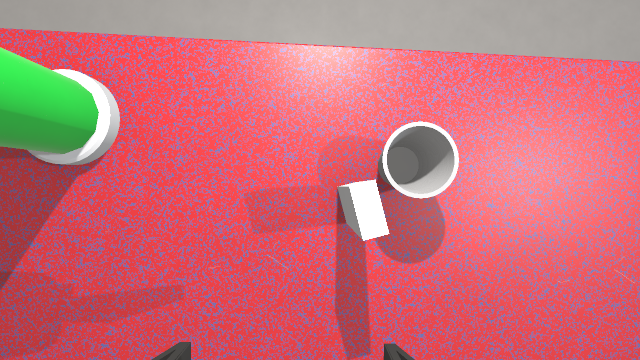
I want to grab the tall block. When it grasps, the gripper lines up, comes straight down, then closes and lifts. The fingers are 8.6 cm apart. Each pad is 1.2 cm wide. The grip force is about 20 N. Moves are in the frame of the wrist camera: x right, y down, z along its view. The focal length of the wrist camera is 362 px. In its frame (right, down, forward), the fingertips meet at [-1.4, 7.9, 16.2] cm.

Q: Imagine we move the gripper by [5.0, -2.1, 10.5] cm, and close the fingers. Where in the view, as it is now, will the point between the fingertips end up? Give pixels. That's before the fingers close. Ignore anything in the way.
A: [368, 258]

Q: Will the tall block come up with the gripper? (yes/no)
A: no
